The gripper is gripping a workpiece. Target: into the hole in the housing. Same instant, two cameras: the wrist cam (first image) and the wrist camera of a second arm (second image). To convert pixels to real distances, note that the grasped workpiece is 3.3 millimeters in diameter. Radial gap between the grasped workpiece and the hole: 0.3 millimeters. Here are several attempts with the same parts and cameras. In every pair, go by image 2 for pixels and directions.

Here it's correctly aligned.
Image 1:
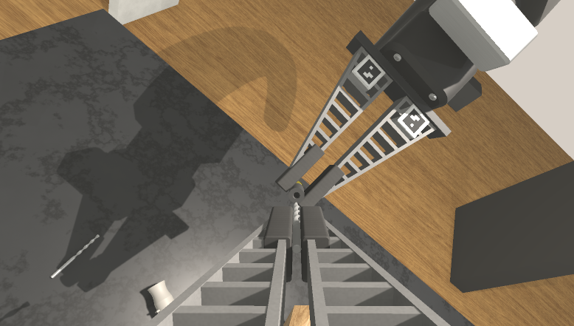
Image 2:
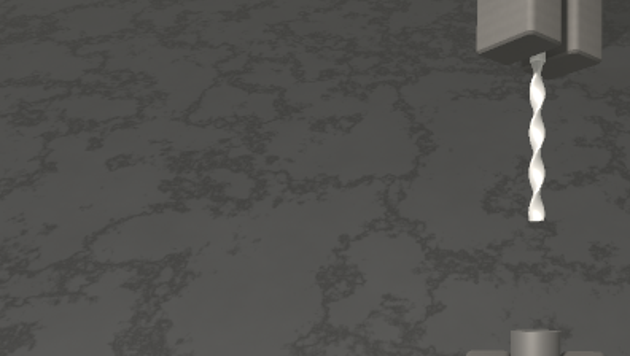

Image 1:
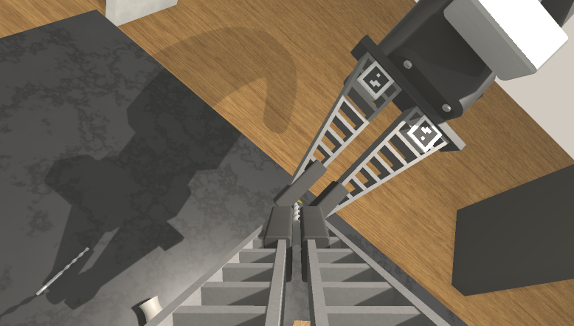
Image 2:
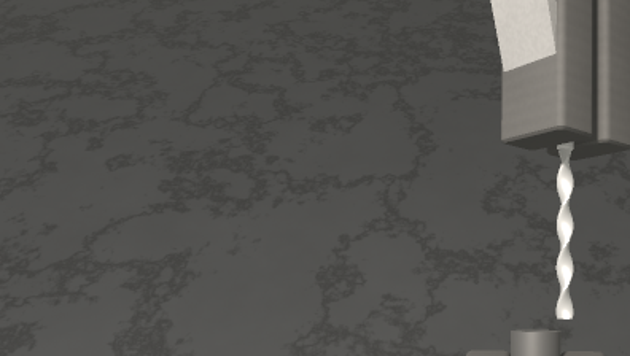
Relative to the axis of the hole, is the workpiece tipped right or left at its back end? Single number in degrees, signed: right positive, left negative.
0

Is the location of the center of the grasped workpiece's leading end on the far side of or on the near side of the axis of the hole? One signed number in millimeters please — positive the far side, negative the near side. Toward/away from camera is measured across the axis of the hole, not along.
-5

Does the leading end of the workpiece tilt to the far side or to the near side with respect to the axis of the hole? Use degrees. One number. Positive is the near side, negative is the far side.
0
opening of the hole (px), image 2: (535, 330)

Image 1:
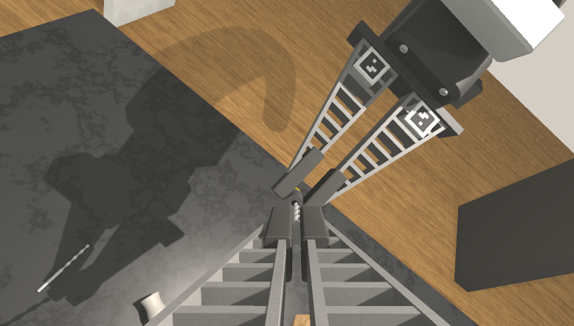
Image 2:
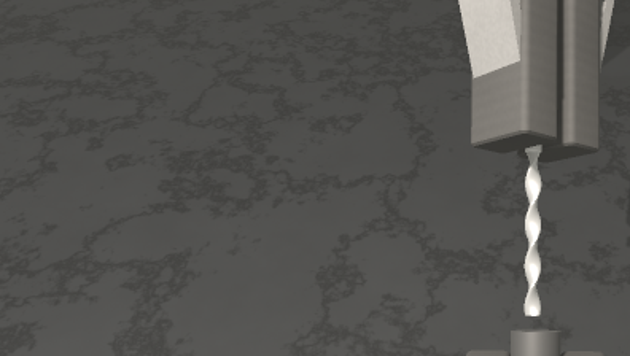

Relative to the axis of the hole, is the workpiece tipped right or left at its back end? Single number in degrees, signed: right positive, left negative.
0

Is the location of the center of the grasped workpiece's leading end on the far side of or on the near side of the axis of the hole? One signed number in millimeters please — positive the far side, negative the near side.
-1

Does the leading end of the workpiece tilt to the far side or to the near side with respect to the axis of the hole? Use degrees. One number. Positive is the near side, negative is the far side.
0
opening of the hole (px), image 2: (535, 330)

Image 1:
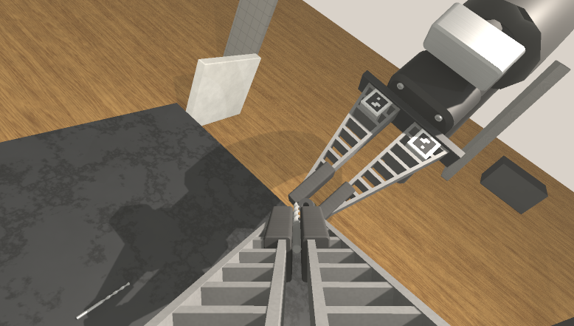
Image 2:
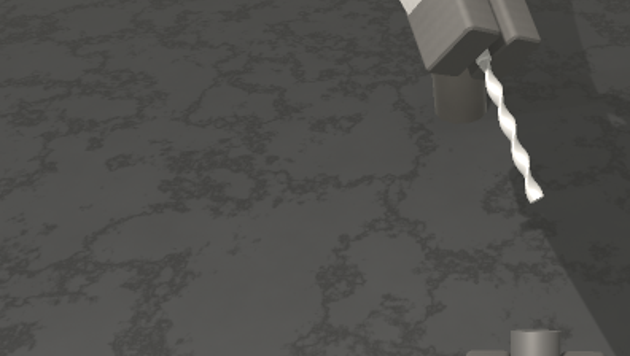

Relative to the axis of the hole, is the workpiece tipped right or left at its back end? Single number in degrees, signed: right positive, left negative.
-20

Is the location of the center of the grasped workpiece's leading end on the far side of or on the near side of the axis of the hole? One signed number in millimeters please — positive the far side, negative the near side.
2

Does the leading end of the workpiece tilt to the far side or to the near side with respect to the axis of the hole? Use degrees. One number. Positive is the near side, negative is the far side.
7
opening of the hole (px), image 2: (535, 330)

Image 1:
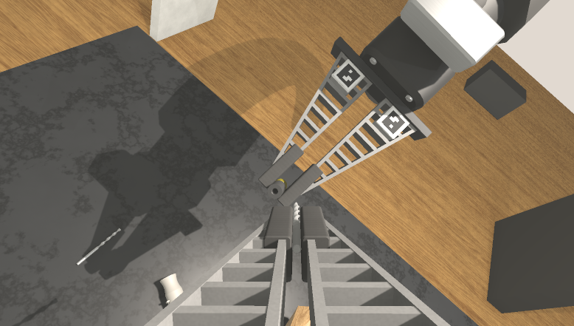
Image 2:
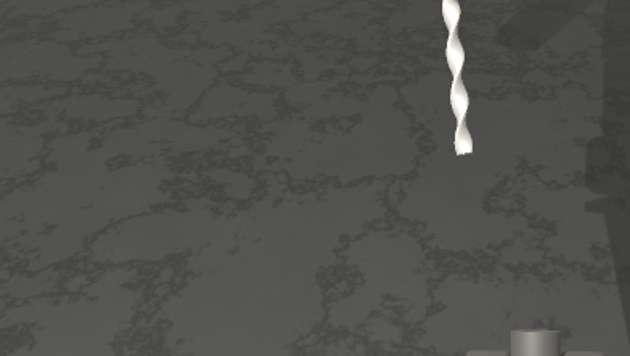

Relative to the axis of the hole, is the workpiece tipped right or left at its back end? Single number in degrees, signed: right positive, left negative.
-6

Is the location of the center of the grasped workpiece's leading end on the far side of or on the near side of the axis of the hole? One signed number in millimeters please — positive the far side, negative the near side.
-12

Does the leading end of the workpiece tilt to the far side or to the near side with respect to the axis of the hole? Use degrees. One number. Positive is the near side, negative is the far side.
-3
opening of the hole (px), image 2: (535, 330)
